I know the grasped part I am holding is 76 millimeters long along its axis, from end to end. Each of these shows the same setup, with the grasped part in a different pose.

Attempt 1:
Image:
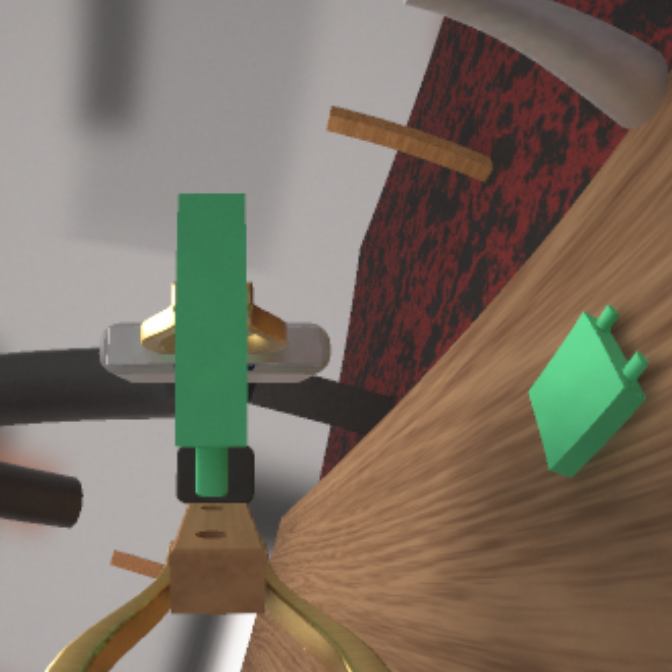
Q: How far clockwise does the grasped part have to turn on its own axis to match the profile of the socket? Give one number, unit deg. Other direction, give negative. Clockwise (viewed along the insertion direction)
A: 0.0
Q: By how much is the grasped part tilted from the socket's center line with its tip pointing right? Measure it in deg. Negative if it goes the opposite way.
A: 0.0

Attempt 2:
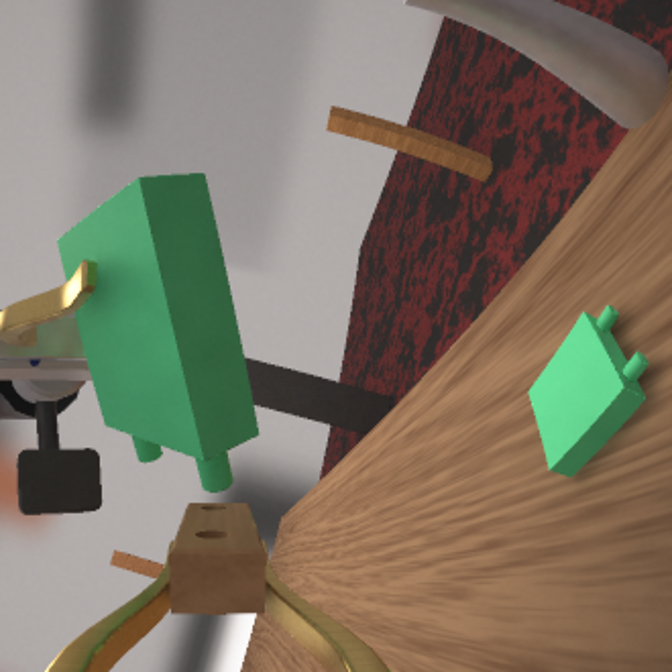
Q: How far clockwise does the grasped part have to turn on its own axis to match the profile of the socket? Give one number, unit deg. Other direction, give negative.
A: 34.8
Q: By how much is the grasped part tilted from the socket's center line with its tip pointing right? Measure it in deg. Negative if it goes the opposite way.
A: 12.7

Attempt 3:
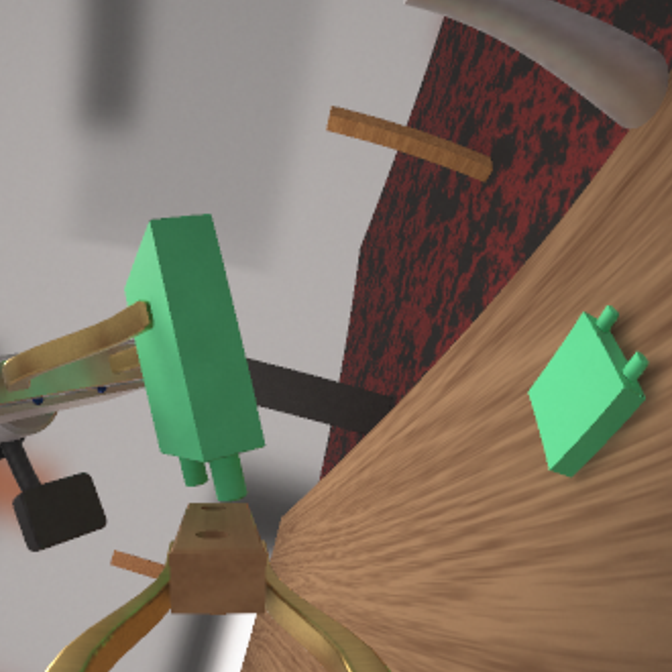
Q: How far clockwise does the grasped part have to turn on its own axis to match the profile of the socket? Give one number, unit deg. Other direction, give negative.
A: 17.6
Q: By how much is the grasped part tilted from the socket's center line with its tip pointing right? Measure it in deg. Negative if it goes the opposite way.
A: 12.8
